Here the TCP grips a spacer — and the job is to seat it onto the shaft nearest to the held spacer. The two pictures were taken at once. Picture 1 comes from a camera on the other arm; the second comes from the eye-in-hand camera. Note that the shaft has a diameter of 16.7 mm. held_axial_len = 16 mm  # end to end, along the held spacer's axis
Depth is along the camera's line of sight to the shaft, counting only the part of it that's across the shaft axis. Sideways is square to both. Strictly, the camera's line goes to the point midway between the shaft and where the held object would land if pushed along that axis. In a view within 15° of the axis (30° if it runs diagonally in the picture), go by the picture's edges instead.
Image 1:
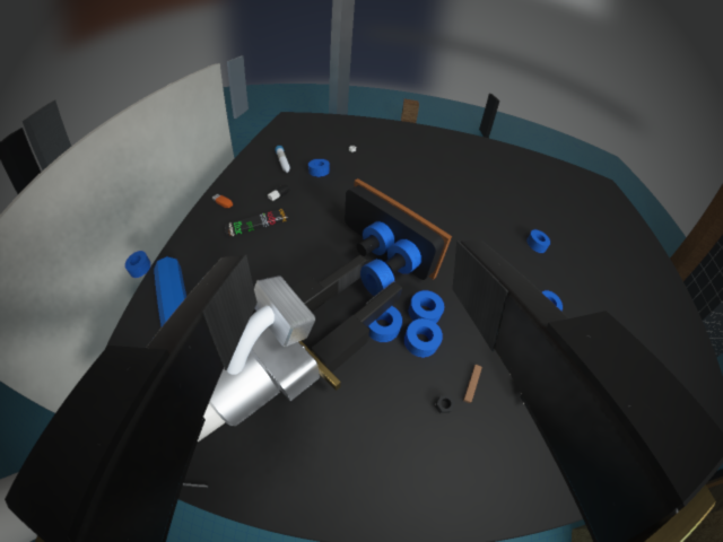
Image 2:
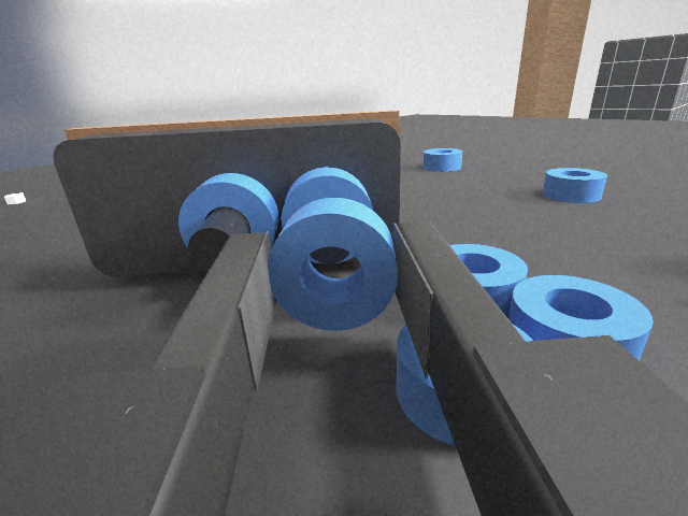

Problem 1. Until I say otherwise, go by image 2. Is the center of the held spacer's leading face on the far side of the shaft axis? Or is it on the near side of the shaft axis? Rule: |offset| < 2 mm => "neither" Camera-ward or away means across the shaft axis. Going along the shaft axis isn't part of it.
neither

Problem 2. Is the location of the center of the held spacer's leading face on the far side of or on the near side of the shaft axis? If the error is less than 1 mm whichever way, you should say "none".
none

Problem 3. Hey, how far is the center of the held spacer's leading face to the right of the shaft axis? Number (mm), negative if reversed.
2

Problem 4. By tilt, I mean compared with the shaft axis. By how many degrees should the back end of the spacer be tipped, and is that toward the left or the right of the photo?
6°, toward the right.

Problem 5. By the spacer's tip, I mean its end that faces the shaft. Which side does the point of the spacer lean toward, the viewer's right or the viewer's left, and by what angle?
The viewer's right, 6°
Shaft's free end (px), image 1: (387, 269)
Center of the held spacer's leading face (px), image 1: (382, 275)
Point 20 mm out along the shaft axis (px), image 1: (374, 278)
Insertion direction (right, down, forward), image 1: [0.70, -0.51, 0.50]
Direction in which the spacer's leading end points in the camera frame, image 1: [0.77, -0.43, 0.47]
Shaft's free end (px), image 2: (329, 242)
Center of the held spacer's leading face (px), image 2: (336, 253)
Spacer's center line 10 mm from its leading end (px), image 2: (333, 266)
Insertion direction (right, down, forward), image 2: [-0.05, -0.42, 0.90]
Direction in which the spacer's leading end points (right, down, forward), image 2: [0.05, -0.41, 0.91]
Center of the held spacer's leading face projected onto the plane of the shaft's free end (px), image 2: (335, 242)
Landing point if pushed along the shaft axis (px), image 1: (388, 270)

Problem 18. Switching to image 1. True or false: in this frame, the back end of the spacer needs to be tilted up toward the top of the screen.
False
